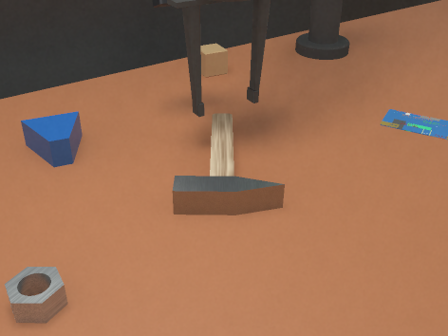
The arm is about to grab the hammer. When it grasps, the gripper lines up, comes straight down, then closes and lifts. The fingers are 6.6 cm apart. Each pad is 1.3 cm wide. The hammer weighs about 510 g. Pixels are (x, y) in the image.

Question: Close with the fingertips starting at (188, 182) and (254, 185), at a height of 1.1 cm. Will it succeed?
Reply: Yes
